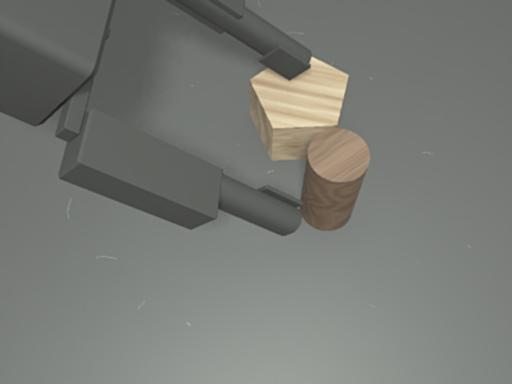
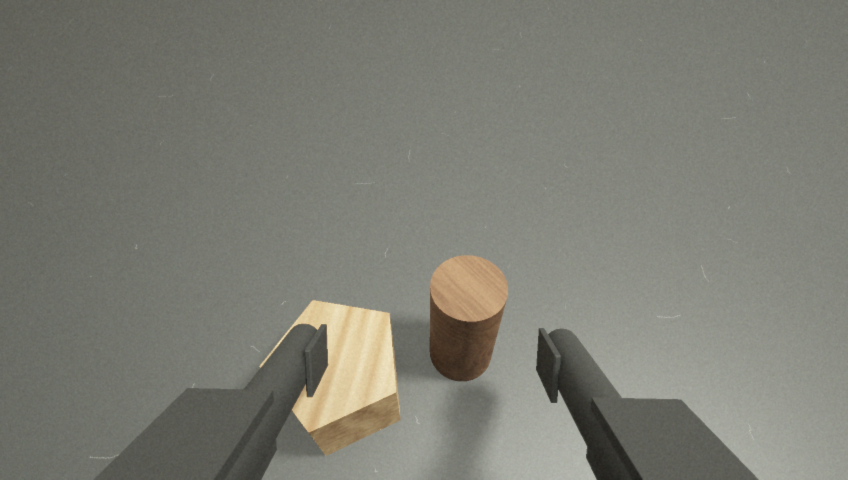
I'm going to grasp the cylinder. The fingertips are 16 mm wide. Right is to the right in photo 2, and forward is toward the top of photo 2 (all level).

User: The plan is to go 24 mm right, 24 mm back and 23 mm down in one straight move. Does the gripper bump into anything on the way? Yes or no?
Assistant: Yes
